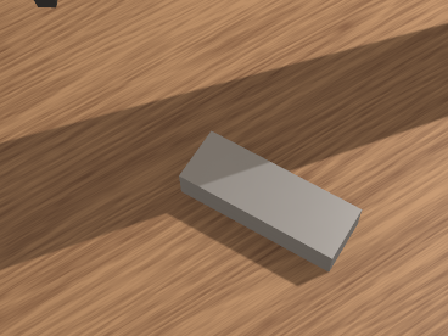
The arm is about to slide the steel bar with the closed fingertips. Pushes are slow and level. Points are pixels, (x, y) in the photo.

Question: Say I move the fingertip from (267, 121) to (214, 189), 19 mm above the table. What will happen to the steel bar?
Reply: It slides, and turns counterclockwise by about 35° (seen from above).
